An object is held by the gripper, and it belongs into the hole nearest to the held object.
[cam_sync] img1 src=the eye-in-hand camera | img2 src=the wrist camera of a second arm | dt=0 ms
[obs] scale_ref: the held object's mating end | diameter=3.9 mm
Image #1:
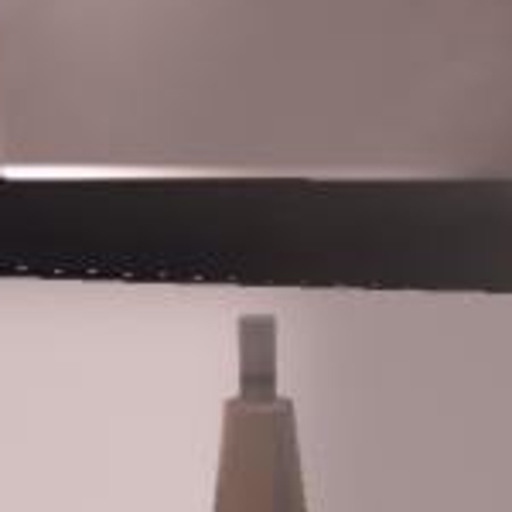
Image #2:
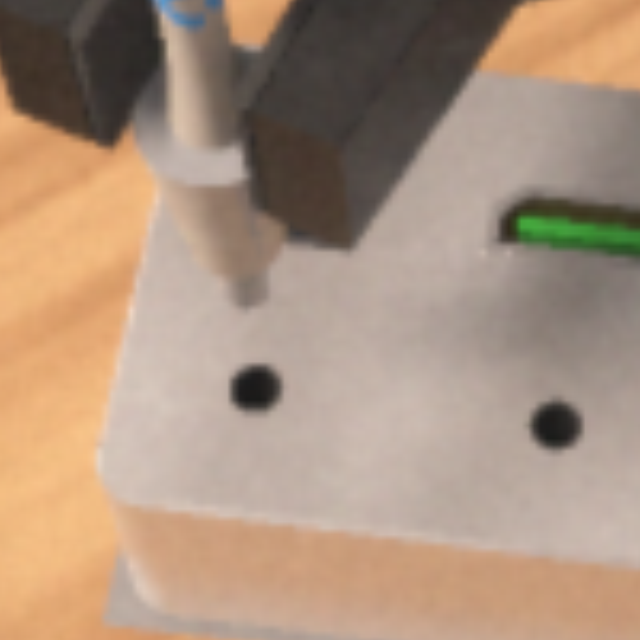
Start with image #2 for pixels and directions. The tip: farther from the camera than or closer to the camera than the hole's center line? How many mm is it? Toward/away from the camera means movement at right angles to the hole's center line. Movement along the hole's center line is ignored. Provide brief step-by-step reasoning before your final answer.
Image #2: tip at [247, 287], hole at [256, 389]
Image #1: tip at [256, 316], hole at [258, 160]
Let g be the gap along the axis, d the offset away from image #2's camera, and s the offset to the right in image #2
s ≈ 0.9 mm
In image #2 it looks 7.8 mm out along the axis: 0.43 g + 0.9 d = 7.8
In image #1 it looks 14.4 mm out along the axis: 1.0 g + 0.03 d + 0.02 s = 14.4
Solving: g = 14.3 mm, d = 1.8 mm
=> Farther, 1.8 mm
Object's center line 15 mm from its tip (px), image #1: [259, 462]
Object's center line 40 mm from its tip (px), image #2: [193, 13]
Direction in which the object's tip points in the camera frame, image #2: [-0.02, 0.50, 0.87]
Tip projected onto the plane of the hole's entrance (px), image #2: [263, 367]
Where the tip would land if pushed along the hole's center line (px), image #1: [254, 161]
